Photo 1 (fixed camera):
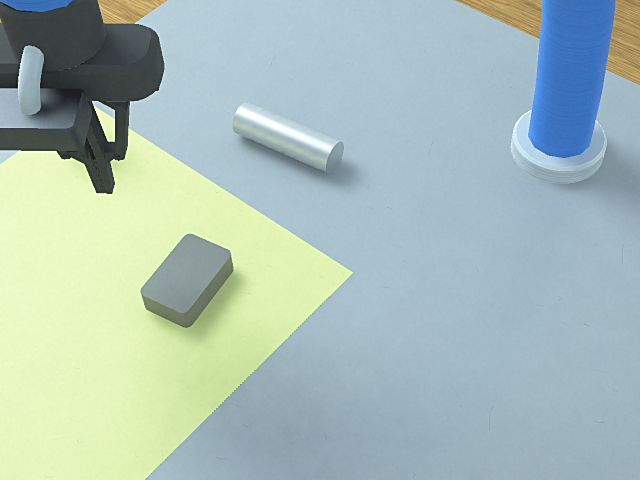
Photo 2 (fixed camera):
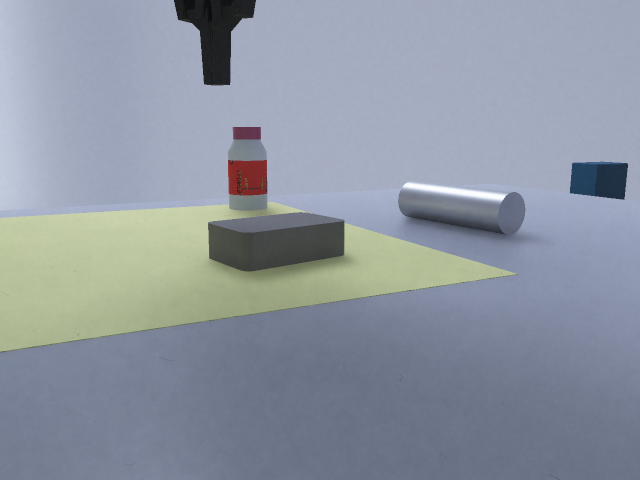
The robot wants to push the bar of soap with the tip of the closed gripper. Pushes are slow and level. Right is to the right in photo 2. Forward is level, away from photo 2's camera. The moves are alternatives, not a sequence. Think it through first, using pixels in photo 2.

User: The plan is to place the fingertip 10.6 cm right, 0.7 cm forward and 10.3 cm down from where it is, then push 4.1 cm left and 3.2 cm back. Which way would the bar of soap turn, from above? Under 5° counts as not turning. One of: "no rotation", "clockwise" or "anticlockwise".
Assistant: Center of mass: (277, 238)
Path: (369, 232) to (312, 240)
The line of the push goes through the center of mass.
That leaves almost no lever to turn it.
Answer: no rotation

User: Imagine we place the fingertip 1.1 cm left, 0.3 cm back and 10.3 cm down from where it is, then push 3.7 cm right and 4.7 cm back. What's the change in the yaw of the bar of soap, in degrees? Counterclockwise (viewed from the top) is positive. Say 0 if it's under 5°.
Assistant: Center of mass: (277, 238)
Path: (204, 234) to (249, 248)
Looking along the push, its line passes 1.9 cm right of the center of mass.
Pushing on the right turns it counterclockwise.
Answer: 31

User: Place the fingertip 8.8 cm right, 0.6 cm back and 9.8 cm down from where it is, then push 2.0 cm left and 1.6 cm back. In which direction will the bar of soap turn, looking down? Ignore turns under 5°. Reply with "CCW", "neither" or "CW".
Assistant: Center of mass: (277, 238)
Path: (345, 228) to (316, 232)
Looking along the push, its line passes 0.1 cm right of the center of mass.
That leaves almost no lever to turn it.
Answer: neither
